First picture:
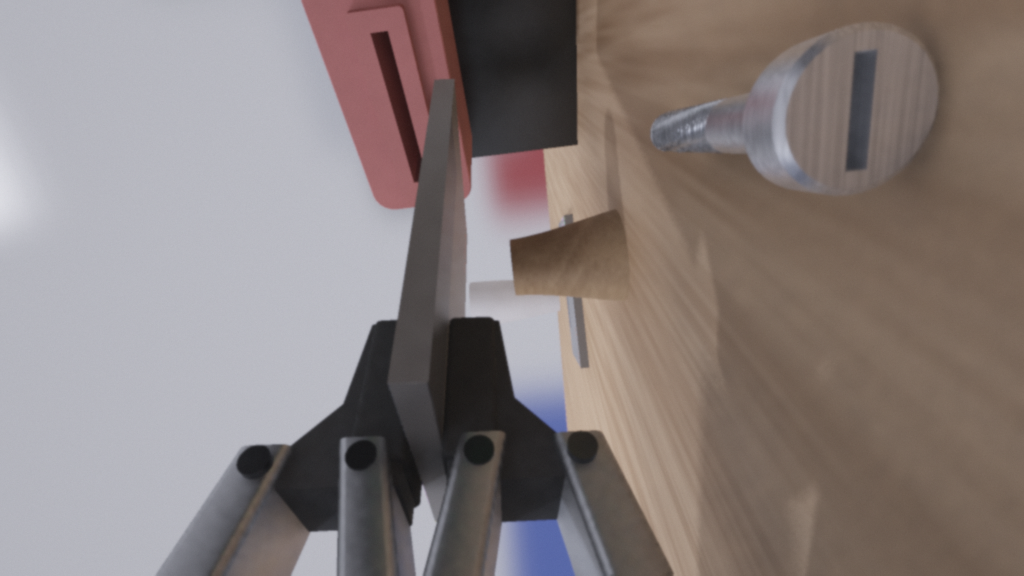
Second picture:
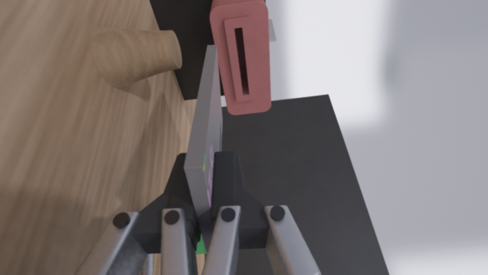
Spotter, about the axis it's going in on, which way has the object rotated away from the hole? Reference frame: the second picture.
Clockwise
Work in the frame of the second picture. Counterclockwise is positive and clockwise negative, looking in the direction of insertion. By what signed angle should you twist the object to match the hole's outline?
+6°
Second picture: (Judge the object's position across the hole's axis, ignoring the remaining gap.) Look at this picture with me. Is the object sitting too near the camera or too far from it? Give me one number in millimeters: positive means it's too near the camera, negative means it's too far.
+1 mm
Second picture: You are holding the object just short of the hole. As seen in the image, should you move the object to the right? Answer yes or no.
Yes
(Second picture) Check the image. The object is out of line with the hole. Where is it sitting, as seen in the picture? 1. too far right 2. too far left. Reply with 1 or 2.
2
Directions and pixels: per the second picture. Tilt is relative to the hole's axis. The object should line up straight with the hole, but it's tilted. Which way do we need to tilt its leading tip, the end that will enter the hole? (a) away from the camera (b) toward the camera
b
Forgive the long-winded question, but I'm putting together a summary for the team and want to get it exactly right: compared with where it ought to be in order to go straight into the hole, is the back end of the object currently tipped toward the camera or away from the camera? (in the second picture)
Toward
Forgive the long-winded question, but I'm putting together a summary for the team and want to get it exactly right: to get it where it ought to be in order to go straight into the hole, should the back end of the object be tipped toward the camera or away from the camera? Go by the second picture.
Away
